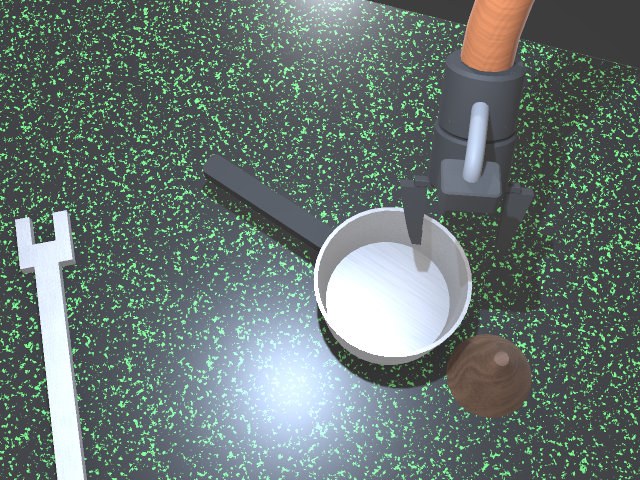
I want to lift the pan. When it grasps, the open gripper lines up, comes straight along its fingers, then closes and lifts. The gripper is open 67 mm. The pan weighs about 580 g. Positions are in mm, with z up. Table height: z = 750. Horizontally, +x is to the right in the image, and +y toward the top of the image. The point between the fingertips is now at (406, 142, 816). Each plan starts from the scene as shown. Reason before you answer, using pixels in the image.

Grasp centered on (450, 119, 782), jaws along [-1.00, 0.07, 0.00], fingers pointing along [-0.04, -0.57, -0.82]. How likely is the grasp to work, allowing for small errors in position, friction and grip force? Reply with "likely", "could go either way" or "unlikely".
Open fingertips: (464, 278) and (536, 283)
Their height above the table: 32 mm
Way in: a finger hits the pan at (461, 247).
Answer: unlikely

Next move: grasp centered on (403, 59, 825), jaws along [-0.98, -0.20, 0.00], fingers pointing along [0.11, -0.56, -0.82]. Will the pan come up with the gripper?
Open fingertips: (423, 338) and (498, 323)
Their height above the table: 75 mm
Way in: clear.
Between the pads: nothing. They close 13 mm short of it.
Answer: No
